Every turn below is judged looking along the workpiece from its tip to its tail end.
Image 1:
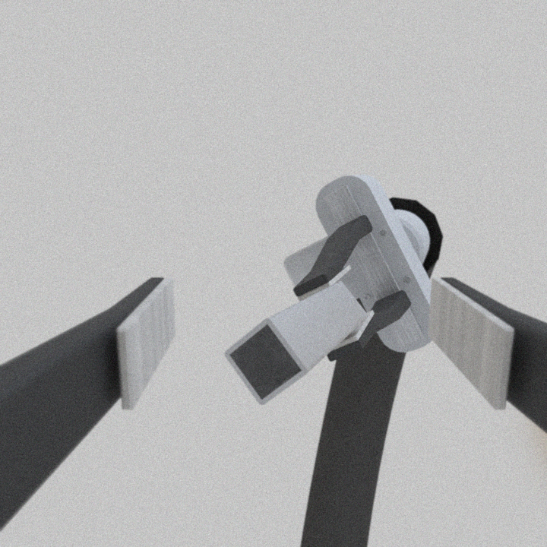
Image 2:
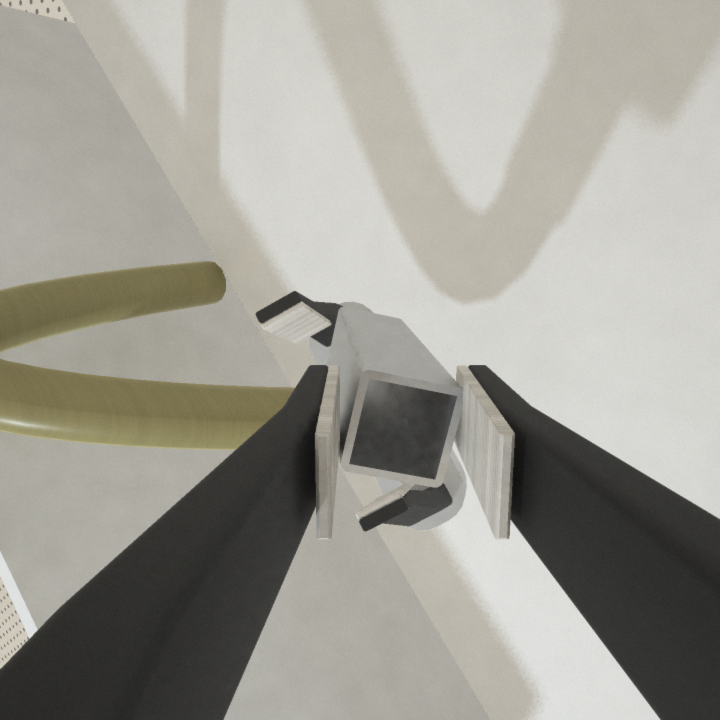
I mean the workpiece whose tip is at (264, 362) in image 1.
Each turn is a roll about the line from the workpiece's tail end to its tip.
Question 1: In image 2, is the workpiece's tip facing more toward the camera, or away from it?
away

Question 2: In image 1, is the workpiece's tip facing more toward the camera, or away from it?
toward

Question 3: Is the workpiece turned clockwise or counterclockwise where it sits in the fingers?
counterclockwise

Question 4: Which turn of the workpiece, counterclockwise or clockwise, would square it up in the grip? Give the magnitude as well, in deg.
clockwise, 13°
